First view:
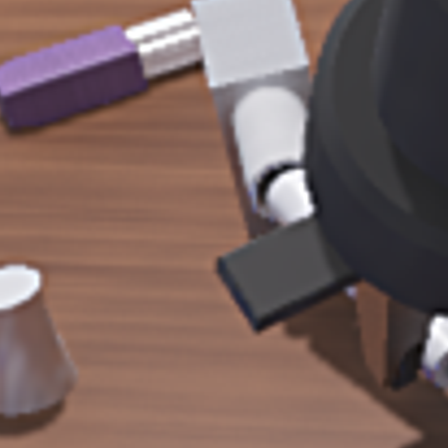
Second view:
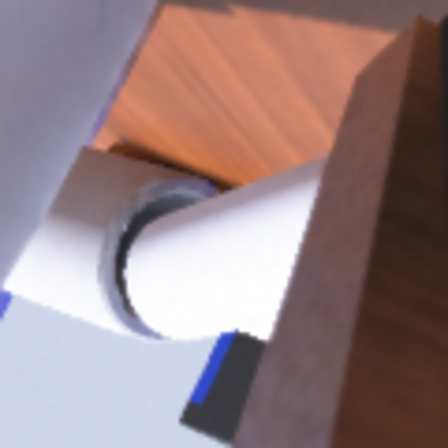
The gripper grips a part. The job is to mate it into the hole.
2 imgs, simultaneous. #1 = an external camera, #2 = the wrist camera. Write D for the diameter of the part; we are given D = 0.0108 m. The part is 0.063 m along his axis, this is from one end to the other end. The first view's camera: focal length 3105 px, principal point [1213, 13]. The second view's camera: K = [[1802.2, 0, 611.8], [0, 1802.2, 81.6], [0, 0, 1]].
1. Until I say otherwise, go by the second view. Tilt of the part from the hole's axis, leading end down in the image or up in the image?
Down
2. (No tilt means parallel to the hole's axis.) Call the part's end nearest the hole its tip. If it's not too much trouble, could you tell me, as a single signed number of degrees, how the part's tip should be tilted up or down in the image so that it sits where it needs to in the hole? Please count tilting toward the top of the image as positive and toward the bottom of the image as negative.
+14.5°
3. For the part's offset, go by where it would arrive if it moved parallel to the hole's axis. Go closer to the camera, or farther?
Farther.
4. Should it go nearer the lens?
No
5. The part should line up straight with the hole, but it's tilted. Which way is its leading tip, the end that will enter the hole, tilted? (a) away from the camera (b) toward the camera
a
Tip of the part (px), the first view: [291, 193]
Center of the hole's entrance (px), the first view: [287, 190]
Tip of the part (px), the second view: [186, 275]
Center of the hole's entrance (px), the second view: [173, 259]
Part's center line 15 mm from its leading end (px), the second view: [266, 250]
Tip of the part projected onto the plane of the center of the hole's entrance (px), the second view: [162, 267]
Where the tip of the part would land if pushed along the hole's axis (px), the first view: [289, 185]
